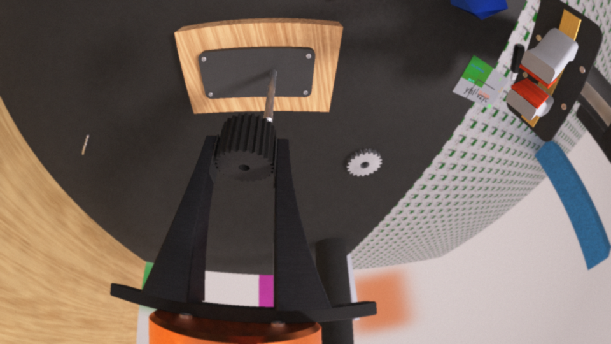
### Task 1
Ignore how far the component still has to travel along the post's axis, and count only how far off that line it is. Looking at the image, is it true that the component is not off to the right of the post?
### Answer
Yes
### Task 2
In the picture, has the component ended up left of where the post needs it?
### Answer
Yes
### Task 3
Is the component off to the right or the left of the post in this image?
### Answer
The left
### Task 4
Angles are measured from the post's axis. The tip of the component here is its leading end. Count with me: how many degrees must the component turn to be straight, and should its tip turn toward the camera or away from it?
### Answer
9 degrees, away from the camera.
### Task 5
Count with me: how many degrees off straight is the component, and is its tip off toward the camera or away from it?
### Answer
9 degrees, toward the camera.
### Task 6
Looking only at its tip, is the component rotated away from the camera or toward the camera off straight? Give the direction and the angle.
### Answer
Toward the camera, 9°
